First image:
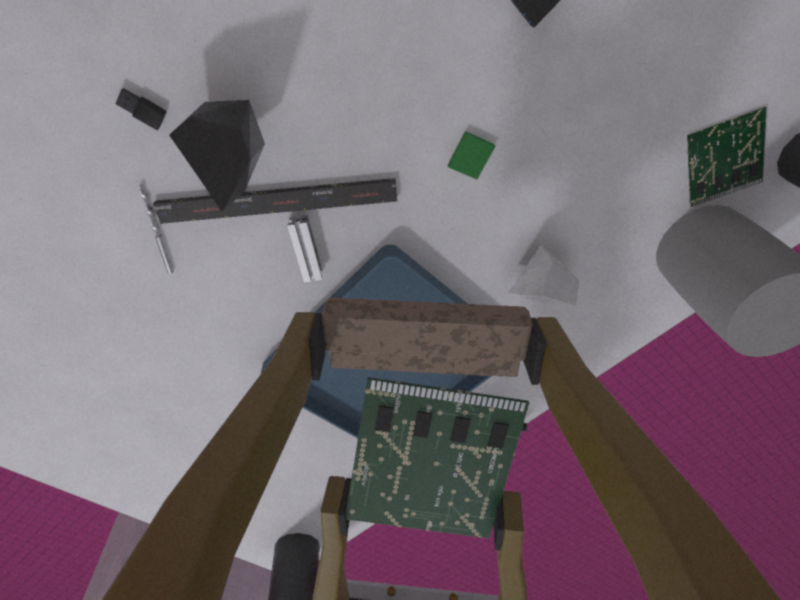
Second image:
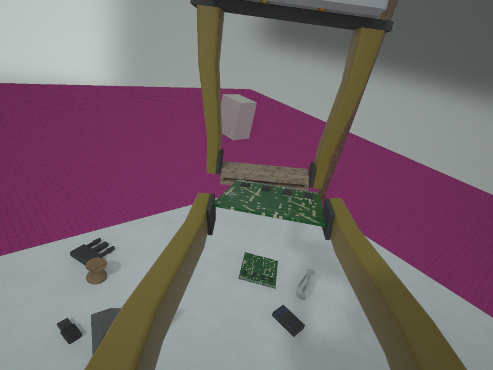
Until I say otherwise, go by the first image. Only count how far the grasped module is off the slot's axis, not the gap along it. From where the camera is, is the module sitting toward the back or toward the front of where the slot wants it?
front
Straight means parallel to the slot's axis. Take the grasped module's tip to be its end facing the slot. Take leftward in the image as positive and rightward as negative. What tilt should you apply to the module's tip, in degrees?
7°
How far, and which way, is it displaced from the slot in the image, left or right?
9.5 mm right
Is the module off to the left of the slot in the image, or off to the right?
It's off to the right.
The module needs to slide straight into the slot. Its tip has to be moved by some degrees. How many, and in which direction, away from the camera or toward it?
13 degrees, toward the camera.
